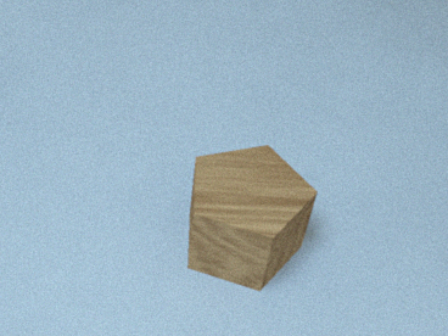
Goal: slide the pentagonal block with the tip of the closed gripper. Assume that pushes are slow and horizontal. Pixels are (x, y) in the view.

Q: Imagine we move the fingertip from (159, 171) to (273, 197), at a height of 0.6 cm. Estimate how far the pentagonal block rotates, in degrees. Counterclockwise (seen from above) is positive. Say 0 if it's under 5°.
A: -25
